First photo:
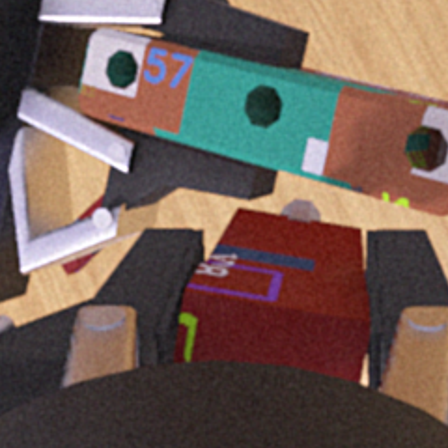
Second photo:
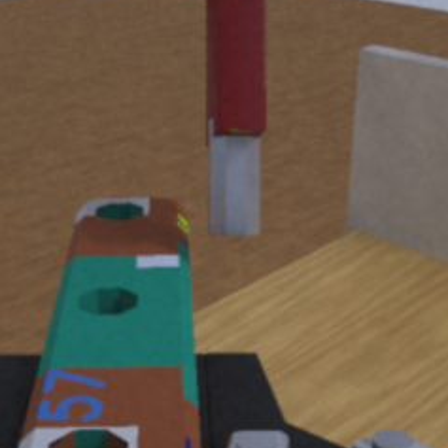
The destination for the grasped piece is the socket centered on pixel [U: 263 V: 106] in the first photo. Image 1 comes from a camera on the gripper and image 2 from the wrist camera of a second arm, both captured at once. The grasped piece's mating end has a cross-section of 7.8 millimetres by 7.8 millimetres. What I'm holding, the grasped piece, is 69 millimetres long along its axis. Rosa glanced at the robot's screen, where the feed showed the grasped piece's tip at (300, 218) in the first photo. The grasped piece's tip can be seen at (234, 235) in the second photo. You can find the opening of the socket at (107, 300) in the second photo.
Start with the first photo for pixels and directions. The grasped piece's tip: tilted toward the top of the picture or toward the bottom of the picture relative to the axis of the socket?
Up
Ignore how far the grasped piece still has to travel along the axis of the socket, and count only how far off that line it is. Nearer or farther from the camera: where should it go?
farther
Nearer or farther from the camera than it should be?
nearer
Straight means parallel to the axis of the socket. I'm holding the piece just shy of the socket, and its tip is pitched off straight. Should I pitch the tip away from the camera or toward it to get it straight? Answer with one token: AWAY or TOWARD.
TOWARD
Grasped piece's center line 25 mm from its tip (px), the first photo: (293, 250)
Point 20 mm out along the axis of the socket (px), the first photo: (212, 104)
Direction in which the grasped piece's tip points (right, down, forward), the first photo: [-0.02, -0.06, 1.00]
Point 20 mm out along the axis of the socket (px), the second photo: (102, 168)
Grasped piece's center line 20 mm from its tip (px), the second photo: (233, 109)
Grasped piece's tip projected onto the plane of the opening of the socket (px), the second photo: (233, 256)
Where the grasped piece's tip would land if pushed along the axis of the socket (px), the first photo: (308, 216)
